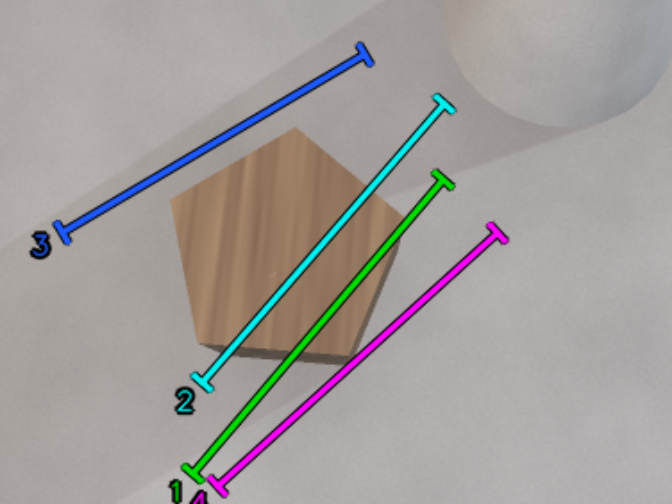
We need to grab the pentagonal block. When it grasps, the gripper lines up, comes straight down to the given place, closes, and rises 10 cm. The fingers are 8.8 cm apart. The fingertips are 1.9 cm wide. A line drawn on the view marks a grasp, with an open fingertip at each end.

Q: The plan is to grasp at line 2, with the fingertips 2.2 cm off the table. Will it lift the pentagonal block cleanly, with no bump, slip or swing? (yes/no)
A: yes
